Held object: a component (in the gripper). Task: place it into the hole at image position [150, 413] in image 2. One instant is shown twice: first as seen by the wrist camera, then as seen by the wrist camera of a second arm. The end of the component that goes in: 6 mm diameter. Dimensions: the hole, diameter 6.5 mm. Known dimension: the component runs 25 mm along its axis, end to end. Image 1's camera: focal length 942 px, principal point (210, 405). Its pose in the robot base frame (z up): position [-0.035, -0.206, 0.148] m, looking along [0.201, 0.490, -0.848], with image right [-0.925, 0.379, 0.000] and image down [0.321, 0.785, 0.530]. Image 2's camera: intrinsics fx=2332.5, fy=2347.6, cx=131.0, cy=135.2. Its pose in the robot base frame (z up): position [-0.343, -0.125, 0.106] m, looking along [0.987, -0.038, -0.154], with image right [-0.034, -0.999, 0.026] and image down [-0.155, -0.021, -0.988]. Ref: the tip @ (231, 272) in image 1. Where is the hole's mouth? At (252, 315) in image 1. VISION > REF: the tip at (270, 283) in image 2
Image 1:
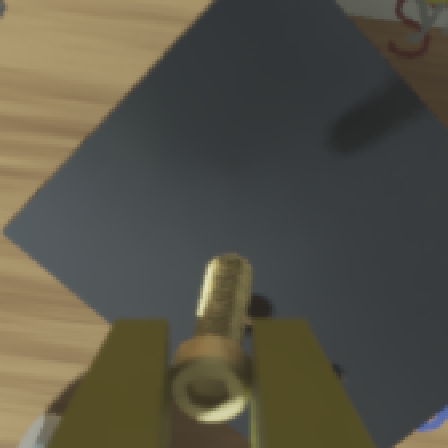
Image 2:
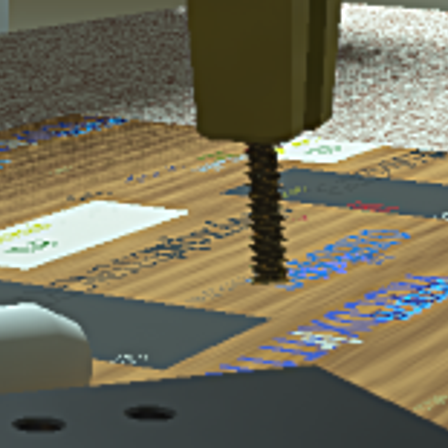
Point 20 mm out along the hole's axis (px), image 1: (257, 379)
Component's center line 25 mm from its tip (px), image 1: (207, 392)
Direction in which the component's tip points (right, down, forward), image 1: [0.12, -0.64, 0.76]
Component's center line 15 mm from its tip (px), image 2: (263, 177)
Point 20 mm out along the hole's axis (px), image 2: (154, 277)
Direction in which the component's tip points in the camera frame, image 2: [0.06, 1.00, -0.01]
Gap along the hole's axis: 20.0 mm
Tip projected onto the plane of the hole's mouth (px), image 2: (265, 420)
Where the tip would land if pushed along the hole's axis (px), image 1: (228, 217)
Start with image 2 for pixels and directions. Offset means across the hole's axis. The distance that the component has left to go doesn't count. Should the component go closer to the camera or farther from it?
Farther
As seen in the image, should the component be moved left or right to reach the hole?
Left
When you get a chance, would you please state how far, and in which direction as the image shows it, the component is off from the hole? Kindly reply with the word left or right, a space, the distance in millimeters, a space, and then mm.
right 16.6 mm
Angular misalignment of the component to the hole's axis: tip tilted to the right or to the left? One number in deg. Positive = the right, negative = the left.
5
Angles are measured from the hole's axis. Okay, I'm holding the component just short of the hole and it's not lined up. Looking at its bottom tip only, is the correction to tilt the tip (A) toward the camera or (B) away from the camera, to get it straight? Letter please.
B
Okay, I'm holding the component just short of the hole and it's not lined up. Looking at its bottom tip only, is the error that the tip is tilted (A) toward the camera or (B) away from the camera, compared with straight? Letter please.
A
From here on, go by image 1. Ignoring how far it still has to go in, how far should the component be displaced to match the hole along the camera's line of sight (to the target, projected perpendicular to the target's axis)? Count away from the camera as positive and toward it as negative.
+16.5 mm
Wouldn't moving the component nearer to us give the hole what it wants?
No
